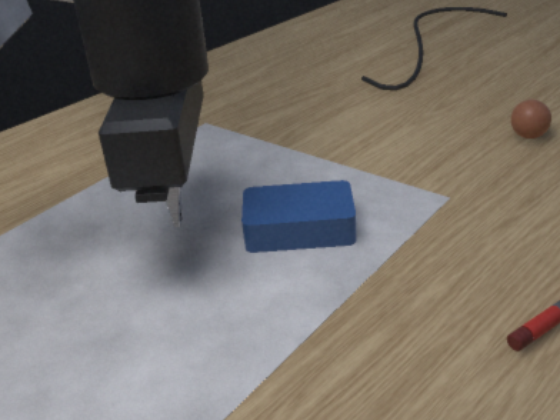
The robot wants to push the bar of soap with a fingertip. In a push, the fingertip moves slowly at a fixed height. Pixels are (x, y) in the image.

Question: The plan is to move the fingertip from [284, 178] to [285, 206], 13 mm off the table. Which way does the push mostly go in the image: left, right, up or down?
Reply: down

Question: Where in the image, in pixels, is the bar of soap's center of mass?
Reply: [298, 215]

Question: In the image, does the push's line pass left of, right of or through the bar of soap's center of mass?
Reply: Left of it

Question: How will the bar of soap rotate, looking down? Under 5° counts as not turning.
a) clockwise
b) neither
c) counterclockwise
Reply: c
